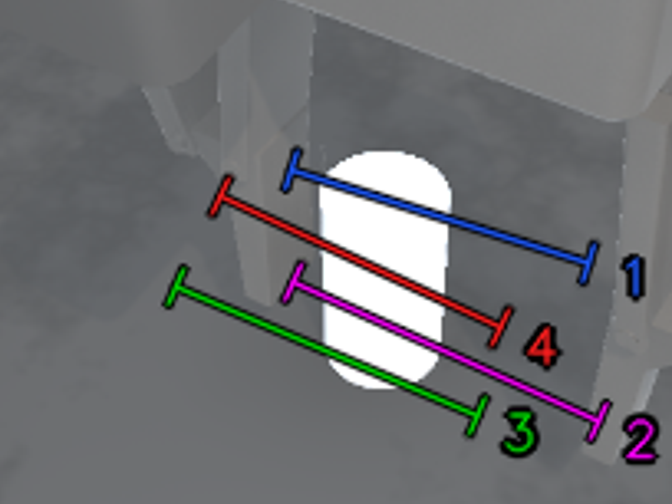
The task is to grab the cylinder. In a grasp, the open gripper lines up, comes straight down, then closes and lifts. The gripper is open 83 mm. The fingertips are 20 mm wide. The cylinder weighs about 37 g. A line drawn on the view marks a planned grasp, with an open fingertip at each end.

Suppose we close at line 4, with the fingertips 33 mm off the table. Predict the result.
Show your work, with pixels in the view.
Open fingertips: (220, 196) and (500, 327)
Way in: clear.
The fingers overlap it by 22 mm from their tips.
Width at the pads: 31 mm
Once gripped, the pads press on it head-on.
Weight: about 37 g
Center of mass: (383, 273), 5 mm horizontally from the middle of where it's gripped
The pads can hold that.
Answer: It's held firmly, and lifts cleanly.
